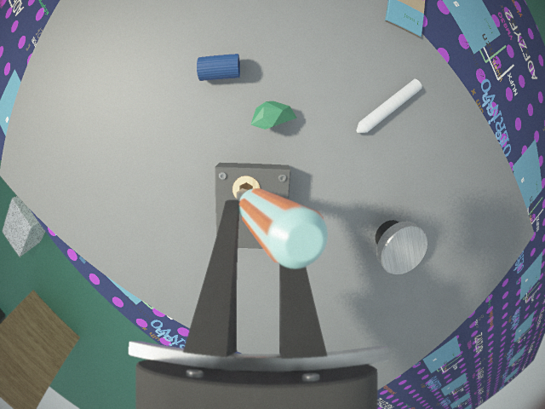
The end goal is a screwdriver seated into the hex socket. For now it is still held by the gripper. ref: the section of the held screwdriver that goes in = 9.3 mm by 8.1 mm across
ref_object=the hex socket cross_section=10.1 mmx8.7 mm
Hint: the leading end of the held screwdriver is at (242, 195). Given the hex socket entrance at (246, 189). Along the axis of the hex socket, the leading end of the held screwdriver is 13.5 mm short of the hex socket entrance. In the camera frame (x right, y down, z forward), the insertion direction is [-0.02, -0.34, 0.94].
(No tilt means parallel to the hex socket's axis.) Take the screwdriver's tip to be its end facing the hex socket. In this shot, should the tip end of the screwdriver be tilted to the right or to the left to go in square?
It should be tilted to the right.
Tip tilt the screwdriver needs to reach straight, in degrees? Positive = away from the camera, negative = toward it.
-14°
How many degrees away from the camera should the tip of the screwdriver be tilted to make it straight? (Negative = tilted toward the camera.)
-14°
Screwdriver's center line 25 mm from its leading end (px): (249, 201)
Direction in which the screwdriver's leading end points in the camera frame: [-0.26, -0.16, 0.95]
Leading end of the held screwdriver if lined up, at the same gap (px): (244, 195)
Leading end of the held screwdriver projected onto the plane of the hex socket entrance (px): (244, 189)
